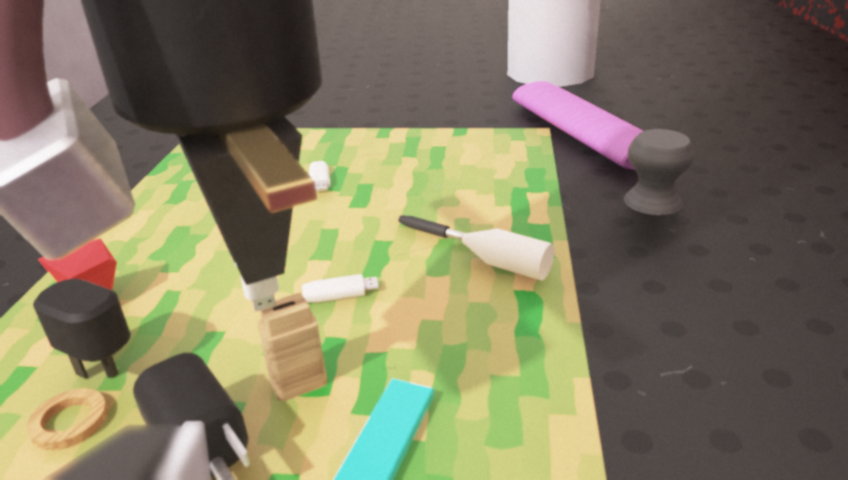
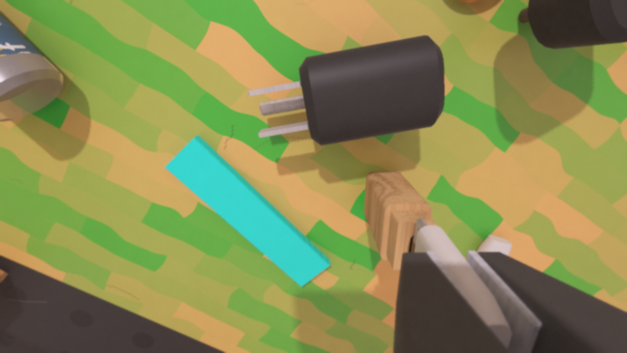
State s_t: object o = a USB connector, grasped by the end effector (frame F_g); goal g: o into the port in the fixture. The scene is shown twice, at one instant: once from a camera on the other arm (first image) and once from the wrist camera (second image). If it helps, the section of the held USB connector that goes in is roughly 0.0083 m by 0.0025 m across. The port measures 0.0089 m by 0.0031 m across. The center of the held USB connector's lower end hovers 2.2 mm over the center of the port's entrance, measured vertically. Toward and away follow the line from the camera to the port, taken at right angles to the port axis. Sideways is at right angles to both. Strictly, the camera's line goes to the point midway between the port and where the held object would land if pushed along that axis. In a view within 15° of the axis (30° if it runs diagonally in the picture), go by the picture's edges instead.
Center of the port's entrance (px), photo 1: (284, 305)
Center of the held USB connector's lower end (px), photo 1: (265, 307)
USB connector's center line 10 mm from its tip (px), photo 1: (260, 286)
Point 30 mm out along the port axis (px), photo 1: (271, 238)
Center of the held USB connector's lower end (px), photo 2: (418, 231)
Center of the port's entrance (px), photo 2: (414, 247)
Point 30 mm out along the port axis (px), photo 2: (466, 336)
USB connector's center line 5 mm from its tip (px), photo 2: (425, 240)
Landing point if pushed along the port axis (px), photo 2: (416, 227)
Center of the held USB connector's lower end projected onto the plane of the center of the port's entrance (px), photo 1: (266, 312)

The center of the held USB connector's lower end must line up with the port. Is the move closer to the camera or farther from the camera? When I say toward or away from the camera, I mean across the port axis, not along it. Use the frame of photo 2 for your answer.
Farther
